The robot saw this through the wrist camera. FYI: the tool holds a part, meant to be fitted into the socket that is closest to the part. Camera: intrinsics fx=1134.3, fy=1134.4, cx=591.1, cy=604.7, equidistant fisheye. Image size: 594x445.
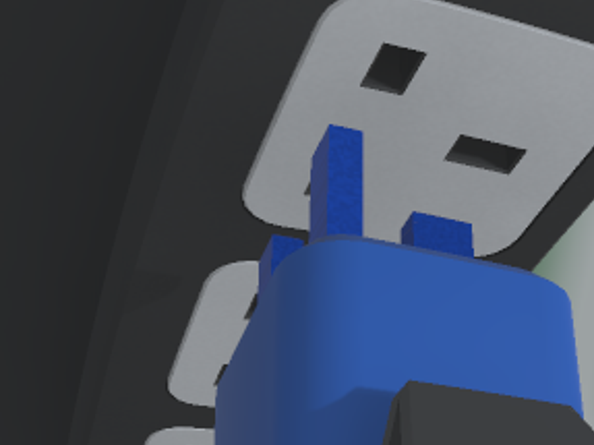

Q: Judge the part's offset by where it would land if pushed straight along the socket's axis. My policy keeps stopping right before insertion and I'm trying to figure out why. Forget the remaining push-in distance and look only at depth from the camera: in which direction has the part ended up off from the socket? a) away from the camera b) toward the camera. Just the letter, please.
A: a
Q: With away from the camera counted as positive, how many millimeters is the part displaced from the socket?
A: 2 mm
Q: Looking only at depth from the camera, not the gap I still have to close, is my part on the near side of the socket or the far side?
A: It's on the far side.
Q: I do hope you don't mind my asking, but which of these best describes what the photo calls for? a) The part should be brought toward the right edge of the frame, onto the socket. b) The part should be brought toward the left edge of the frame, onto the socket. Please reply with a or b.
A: a
